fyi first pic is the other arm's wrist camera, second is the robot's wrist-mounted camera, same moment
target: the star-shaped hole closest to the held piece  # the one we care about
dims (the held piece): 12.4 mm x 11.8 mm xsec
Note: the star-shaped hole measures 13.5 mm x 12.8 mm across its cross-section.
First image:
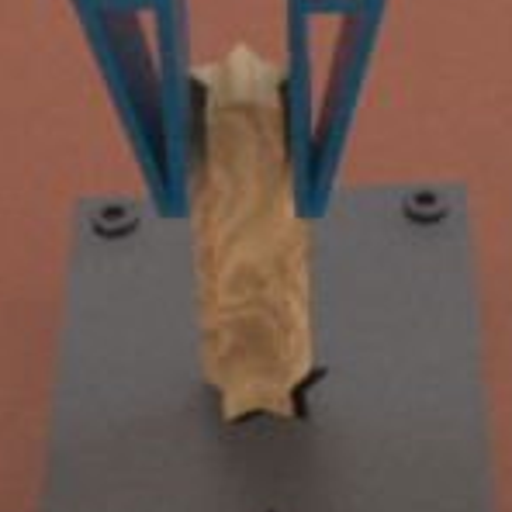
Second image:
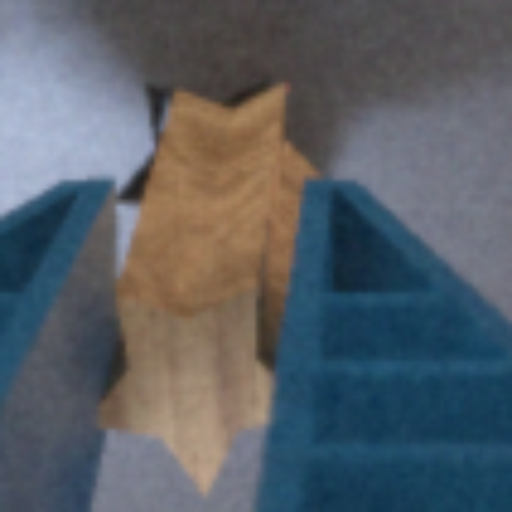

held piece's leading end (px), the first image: (257, 386)
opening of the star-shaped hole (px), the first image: (271, 385)
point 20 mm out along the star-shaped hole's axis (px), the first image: (257, 258)
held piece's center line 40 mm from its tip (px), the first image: (244, 114)
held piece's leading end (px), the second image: (237, 160)
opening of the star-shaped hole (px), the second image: (213, 165)
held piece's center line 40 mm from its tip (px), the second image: (200, 354)
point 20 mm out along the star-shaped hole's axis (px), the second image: (209, 250)
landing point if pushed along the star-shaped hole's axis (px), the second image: (237, 158)
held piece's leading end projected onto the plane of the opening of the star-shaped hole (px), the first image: (257, 388)
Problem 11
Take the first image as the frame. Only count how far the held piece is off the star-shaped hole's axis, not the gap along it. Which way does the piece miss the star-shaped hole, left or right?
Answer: left
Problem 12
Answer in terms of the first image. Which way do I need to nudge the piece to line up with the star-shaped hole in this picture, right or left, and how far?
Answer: Right, 1.7 mm
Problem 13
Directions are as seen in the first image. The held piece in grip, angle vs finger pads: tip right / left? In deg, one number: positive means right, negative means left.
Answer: 0
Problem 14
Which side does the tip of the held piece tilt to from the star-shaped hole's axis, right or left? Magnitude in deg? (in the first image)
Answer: left, 3°
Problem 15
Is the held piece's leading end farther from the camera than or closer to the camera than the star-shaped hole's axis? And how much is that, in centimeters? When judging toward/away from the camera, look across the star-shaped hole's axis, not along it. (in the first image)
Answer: closer, 0.03 cm
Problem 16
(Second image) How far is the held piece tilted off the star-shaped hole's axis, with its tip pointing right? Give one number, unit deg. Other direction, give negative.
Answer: 3
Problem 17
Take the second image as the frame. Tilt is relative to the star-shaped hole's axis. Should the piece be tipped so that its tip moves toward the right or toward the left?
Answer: Its tip should move toward the left.
